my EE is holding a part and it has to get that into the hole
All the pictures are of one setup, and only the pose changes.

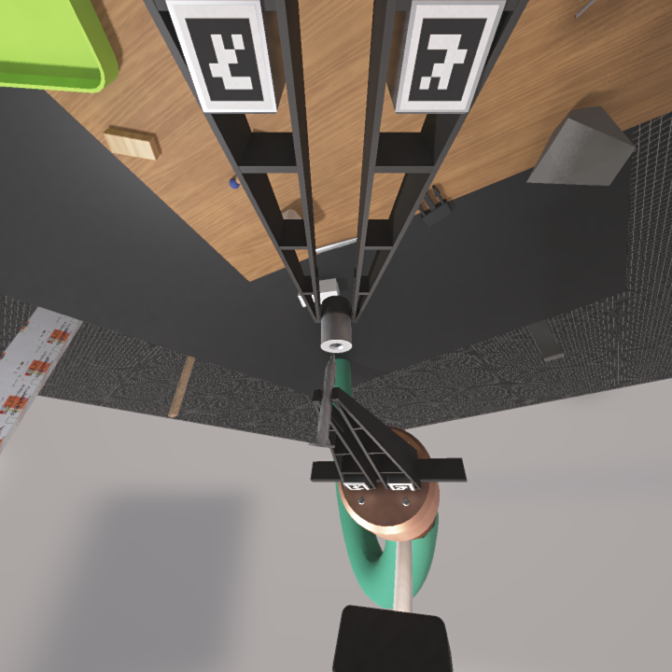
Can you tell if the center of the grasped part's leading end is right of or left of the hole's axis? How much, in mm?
left, 2 mm
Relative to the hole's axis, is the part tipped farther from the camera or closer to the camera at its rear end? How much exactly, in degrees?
farther, 7°

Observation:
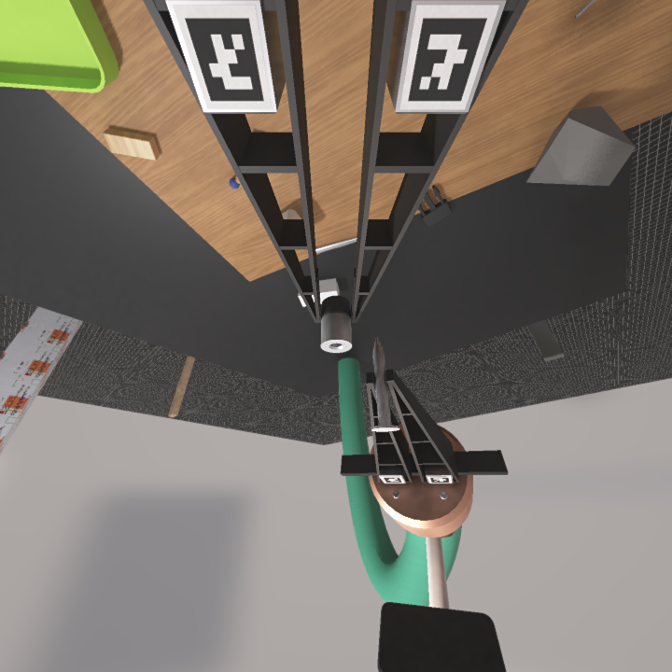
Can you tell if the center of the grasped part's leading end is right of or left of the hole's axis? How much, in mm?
right, 22 mm
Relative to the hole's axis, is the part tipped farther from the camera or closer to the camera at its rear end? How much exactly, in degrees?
0°

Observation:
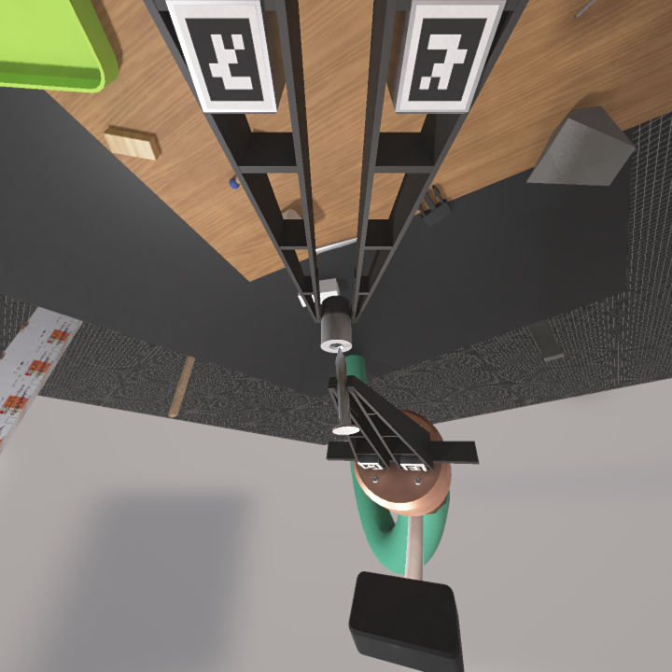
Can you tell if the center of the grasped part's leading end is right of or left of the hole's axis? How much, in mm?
right, 2 mm
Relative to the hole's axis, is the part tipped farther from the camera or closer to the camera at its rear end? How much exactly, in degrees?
closer, 8°

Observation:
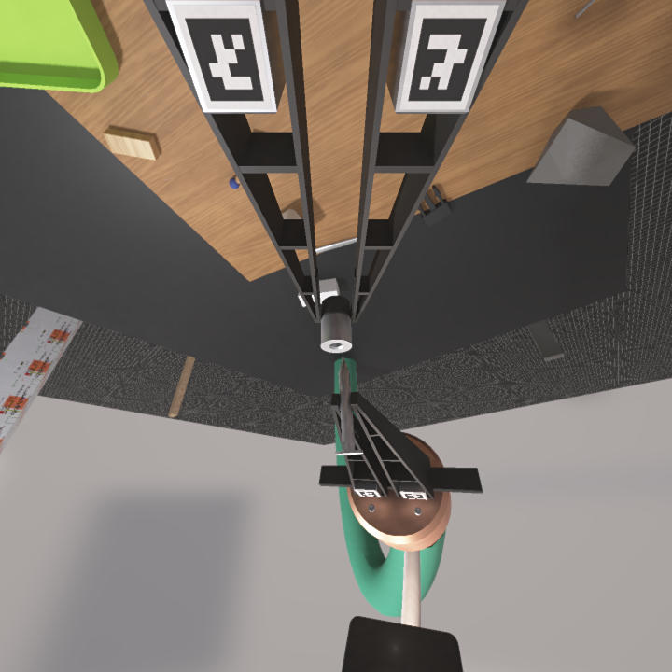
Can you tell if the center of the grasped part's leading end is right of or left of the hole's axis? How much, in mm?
right, 4 mm
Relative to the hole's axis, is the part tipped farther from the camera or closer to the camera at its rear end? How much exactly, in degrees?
closer, 1°

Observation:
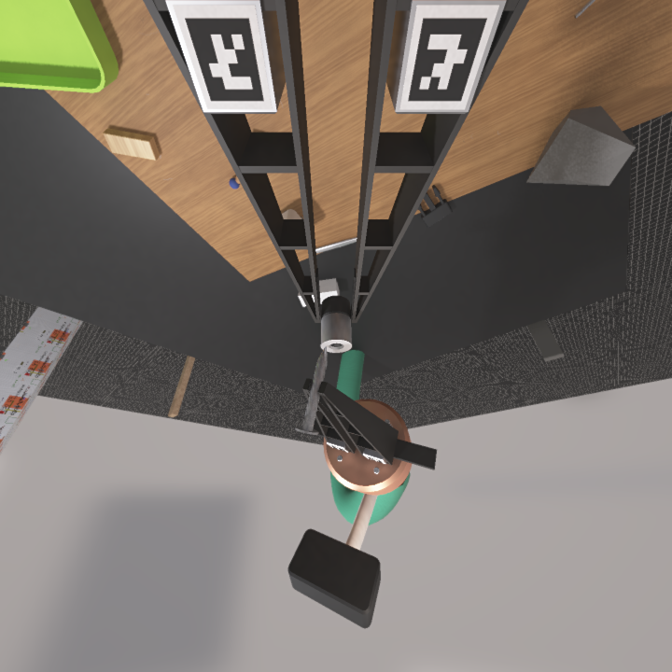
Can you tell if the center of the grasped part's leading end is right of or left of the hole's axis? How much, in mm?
left, 6 mm
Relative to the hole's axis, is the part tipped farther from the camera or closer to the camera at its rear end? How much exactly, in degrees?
farther, 15°

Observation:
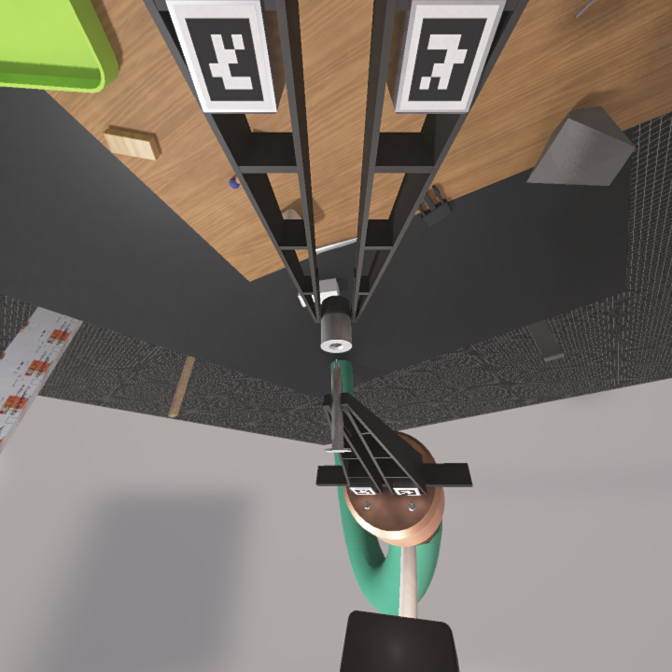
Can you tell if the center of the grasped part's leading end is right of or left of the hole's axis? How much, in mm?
0 mm
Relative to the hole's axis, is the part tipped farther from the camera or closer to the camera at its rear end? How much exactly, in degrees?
0°
